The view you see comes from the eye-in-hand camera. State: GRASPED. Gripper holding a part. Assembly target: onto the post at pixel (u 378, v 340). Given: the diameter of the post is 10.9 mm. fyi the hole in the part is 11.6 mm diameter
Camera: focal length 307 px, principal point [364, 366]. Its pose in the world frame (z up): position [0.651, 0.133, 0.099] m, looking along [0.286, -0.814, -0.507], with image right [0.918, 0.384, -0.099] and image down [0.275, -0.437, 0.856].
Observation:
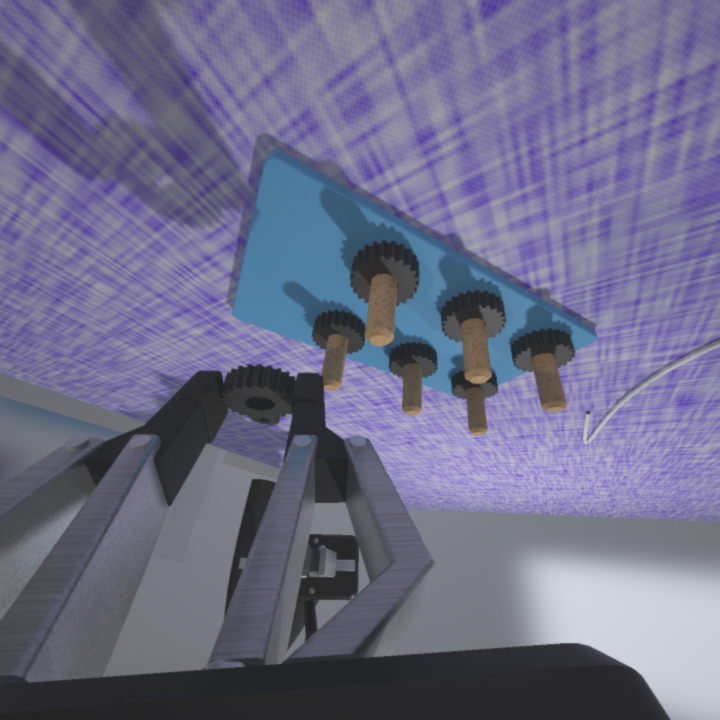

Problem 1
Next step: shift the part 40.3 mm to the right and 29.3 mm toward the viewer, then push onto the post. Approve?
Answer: No. Tilt the part's tail end 7° to the left and 5° away from the viewer, pivoting on its leading end. Then make that move, and slide it straight on.
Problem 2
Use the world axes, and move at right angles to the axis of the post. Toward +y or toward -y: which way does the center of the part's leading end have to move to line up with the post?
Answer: +y
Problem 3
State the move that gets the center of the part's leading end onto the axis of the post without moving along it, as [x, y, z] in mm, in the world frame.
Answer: [34.9, 35.5, 0.0]
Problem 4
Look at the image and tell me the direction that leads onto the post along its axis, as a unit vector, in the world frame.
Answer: [0.00, 0.00, -1.00]
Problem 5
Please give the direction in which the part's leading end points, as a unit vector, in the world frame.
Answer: [-0.10, -0.10, -0.99]
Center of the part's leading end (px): [263, 383]
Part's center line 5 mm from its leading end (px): [261, 394]
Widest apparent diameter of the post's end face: 19 px
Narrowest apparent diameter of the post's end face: 11 px
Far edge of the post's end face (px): [376, 345]
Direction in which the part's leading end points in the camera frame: [-0.04, -0.83, 0.55]
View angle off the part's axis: 61°
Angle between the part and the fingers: 29°
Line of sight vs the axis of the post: 55°
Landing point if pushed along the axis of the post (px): [270, 358]
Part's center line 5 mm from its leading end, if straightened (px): [260, 394]
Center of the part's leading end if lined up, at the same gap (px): [376, 369]
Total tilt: 8°
